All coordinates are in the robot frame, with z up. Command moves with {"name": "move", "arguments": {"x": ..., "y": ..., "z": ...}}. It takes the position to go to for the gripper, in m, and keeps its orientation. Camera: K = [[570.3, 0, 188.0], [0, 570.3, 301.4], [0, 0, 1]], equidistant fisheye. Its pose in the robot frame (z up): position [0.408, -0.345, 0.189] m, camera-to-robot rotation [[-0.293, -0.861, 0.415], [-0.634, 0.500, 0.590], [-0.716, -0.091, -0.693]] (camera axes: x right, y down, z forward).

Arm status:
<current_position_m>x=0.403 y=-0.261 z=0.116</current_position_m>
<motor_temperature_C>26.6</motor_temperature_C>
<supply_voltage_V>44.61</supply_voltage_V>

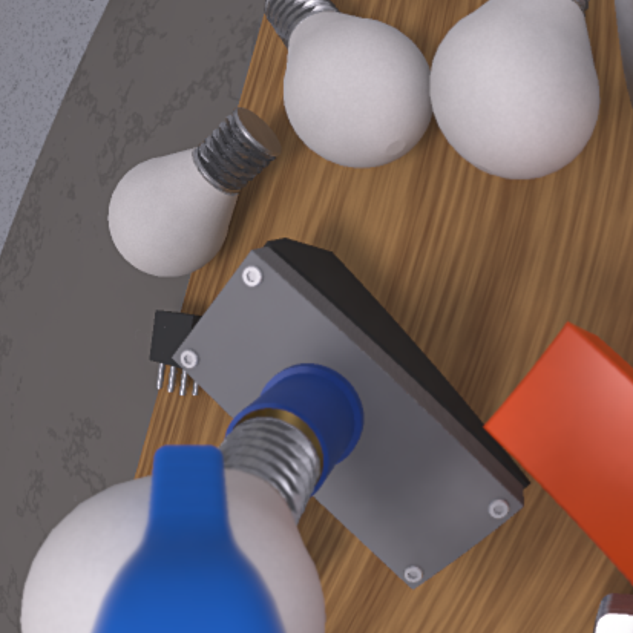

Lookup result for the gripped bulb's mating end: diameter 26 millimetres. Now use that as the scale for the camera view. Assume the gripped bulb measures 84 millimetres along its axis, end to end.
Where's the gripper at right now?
x=0.403 y=-0.261 z=0.116

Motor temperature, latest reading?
26.6 C
